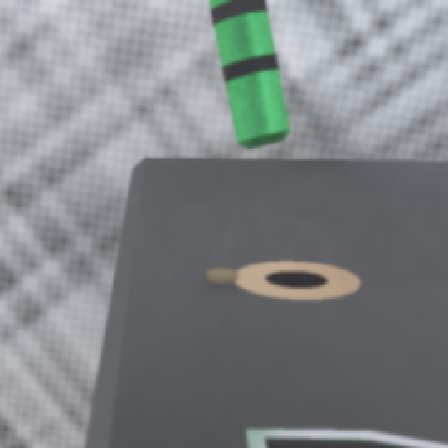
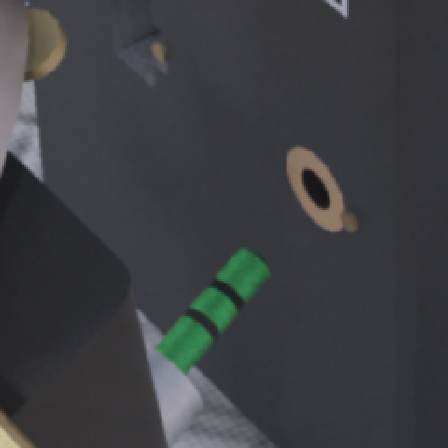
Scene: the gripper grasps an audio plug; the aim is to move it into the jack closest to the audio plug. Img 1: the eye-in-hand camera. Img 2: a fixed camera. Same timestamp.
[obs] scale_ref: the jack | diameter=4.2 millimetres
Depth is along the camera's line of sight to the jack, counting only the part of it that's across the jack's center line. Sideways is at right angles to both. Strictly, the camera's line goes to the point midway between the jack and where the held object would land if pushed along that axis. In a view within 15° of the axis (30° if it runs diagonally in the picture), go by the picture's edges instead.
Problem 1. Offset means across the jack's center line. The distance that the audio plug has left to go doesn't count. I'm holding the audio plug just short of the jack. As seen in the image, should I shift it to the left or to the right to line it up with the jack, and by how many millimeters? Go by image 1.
To the right, 2.5 mm

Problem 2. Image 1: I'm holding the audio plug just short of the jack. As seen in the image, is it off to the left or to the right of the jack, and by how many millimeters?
To the left, 2.5 mm

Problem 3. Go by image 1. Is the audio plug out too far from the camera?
Yes

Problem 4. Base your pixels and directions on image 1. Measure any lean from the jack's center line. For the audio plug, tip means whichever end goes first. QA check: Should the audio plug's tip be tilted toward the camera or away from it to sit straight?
The tip should be tilted 13° away from the camera.

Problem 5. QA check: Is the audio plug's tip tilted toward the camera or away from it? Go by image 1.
The tip is tilted 13° toward the camera.

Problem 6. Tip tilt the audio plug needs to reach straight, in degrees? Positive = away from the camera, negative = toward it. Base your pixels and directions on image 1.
+13°

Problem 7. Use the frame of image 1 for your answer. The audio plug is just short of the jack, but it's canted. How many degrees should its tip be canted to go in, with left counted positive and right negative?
+15°
